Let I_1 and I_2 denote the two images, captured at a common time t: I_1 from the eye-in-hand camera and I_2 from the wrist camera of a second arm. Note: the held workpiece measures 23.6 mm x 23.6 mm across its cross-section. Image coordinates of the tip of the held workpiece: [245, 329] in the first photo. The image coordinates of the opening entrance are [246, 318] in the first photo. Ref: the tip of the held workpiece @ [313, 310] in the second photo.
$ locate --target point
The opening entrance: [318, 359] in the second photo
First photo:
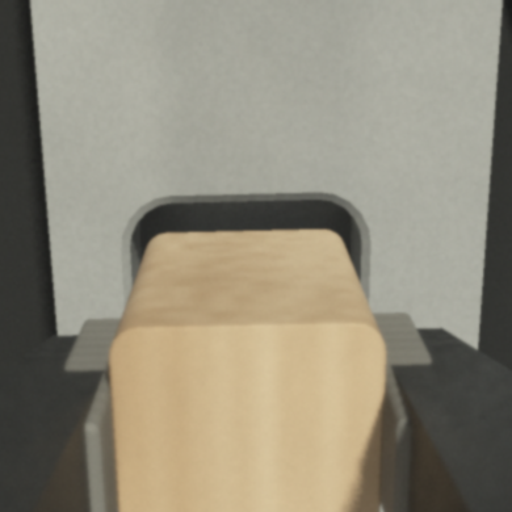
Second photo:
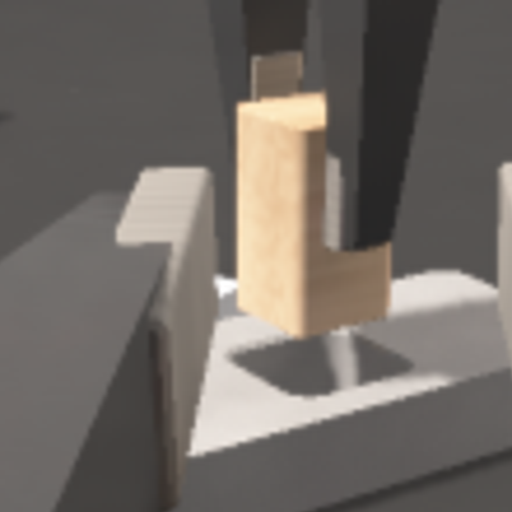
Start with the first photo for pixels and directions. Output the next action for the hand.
It's lined up and straight, so guide it straight in.
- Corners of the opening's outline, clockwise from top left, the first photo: [126, 205], [363, 199], [357, 423], [138, 426]
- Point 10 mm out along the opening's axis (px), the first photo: [246, 339]
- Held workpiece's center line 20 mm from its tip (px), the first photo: [246, 380]
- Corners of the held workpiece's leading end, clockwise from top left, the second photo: [232, 304], [326, 283], [395, 316], [299, 339]
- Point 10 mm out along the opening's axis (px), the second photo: [319, 314]
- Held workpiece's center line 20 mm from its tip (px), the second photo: [314, 216]
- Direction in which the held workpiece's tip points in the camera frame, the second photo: [-0.01, 0.91, 0.42]
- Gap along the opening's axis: 11.2 mm
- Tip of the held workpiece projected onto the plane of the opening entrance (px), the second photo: [312, 361]
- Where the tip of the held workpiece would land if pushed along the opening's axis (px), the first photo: [245, 305]
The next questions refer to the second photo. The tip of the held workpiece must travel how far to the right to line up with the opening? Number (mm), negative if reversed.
1.3
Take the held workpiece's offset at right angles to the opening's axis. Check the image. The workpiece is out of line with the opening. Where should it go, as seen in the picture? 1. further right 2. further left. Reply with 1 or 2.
1
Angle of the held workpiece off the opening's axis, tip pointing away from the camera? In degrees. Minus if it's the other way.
0
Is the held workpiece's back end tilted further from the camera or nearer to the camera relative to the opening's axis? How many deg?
0°
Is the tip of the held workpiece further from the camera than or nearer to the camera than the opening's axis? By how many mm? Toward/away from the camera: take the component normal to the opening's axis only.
1.0 mm nearer
